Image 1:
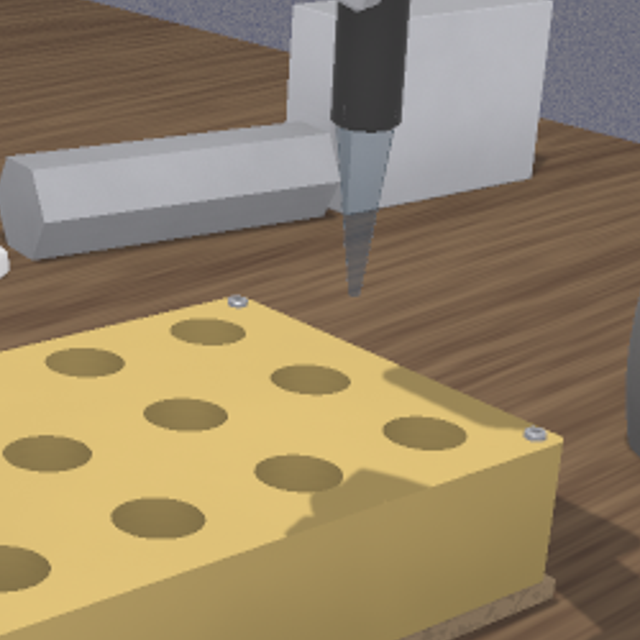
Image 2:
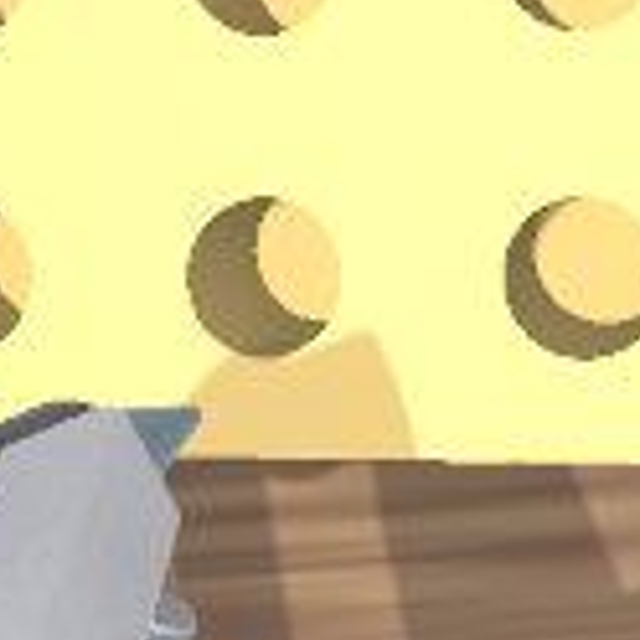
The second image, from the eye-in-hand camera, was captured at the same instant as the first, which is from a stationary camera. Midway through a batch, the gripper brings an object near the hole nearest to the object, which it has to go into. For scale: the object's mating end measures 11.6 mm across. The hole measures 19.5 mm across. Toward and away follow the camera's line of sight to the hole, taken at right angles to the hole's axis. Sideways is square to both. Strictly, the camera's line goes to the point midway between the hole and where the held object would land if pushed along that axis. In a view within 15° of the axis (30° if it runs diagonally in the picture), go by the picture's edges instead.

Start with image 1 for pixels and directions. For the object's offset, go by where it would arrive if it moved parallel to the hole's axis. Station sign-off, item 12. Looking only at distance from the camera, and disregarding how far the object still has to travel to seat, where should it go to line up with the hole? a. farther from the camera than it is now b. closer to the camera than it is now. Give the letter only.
a
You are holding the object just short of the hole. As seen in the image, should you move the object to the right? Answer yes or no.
No
